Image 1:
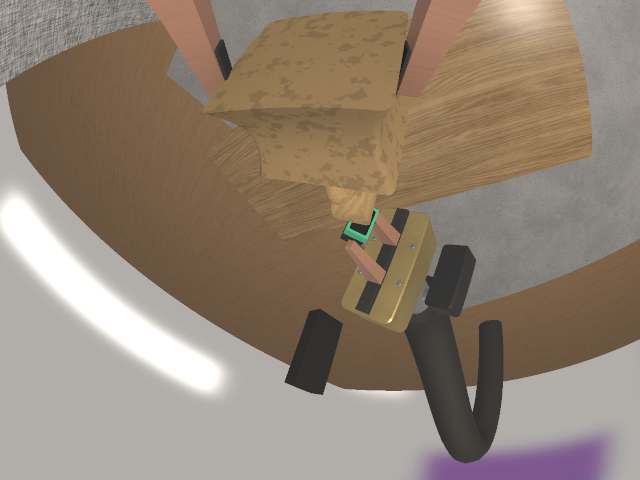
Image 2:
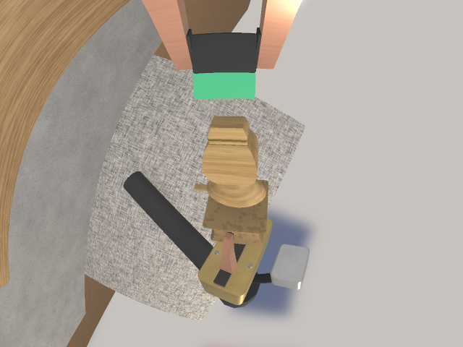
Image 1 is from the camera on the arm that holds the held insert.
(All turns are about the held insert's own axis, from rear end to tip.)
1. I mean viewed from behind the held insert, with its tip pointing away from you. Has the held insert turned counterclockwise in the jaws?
No
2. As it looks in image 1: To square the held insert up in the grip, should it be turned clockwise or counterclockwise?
Counterclockwise
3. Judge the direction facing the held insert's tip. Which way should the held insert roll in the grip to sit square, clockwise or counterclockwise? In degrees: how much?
Clockwise, 15.9°
